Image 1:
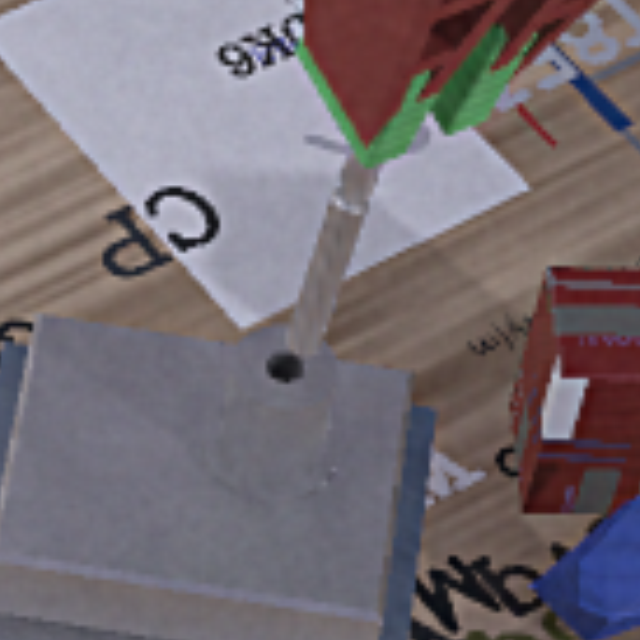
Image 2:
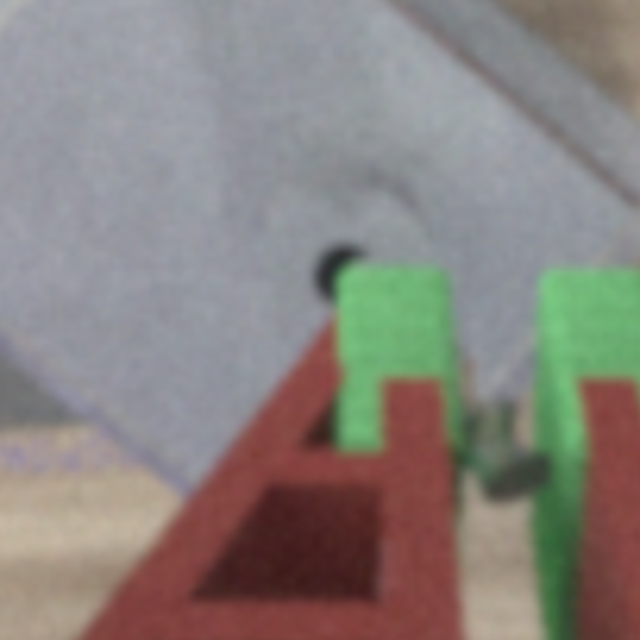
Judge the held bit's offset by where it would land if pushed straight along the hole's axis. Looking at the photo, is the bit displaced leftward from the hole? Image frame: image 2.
No
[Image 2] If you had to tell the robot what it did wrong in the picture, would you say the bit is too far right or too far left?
I'd say it's too far right.
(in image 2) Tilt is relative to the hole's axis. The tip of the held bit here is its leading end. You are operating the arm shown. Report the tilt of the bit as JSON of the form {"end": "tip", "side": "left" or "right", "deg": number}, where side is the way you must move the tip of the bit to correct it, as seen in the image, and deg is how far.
{"end": "tip", "side": "right", "deg": 7}
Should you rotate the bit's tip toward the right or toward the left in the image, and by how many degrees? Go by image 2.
Toward the right, 7°
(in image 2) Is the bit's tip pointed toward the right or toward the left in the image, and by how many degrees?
Toward the left, 7°
